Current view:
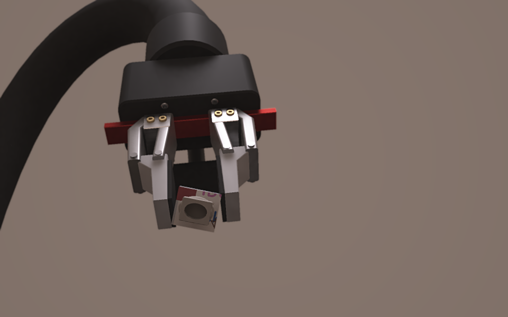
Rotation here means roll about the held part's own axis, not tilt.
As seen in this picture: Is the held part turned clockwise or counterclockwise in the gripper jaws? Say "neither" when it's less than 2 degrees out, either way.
Clockwise
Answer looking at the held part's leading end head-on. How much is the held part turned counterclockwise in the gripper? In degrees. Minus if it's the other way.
-17
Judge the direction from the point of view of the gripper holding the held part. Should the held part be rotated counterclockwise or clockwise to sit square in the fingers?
Clockwise
